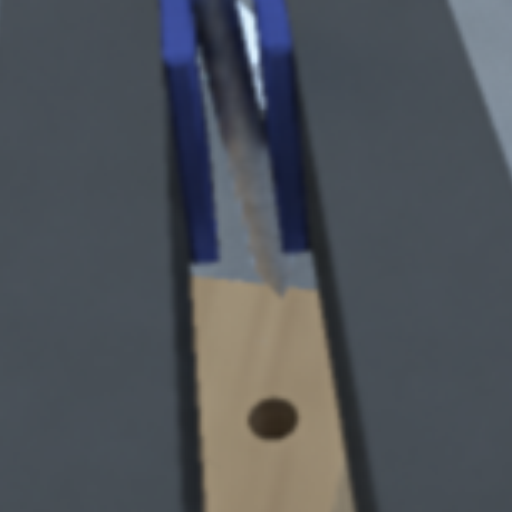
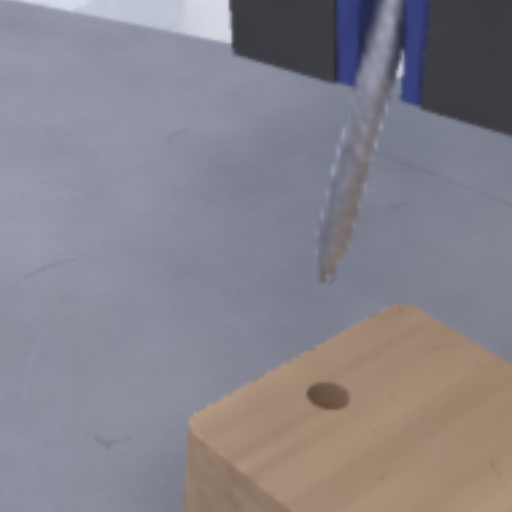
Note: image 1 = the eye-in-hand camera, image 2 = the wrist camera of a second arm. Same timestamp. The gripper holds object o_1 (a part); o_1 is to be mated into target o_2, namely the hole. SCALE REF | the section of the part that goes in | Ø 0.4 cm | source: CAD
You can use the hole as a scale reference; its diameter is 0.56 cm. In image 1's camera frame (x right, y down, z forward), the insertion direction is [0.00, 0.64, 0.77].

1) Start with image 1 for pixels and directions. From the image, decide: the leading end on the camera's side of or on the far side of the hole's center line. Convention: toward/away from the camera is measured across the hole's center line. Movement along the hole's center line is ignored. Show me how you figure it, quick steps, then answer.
Image 1: leading end at [281, 295], hole at [273, 419]
Image 2: leading end at [321, 281], hole at [328, 396]
Let g be the gap along the axis, d the offset away from image 1's camera, and s the offset to the right in image 1
s ≈ 2.1 mm
In image 1 it looks 12.3 mm out along the axis: 0.54 g + 0.84 d - 0.01 s = 12.3
In image 2 it looks 13.2 mm out along the axis: 0.77 g - 0.59 d + 0.23 s = 13.2
Solving: g = 18.6 mm, d = 2.7 mm
=> Far side
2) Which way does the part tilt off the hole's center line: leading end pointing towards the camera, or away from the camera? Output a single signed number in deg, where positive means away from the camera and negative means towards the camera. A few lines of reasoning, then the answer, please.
If it were straight, the part would be seen about 37° from end-on
It's seen about 34° from end-on
Its upper end leans 37 - 34 = 3° towards the camera, so its leading end points away from the camera
=> 3
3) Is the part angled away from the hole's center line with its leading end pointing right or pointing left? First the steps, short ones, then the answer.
Leading end at [281, 295]
30 mm back along its center line: [237, 107]
If it were straight, that would be at [262, 91]
The difference has a component of 26.4 px left
At about 11.55 px/mm, that's 26.4 / 11.55 = 2.3 mm
Its upper end leans asin(2.3 / 30) = 4° that way, so its leading end points right
=> Right
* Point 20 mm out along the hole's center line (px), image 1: [261, 312]
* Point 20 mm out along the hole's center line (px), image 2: [350, 267]
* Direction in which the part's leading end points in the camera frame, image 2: [-0.13, 0.77, 0.63]
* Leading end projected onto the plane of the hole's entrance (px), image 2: [303, 401]
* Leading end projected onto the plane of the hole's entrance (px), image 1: [290, 395]
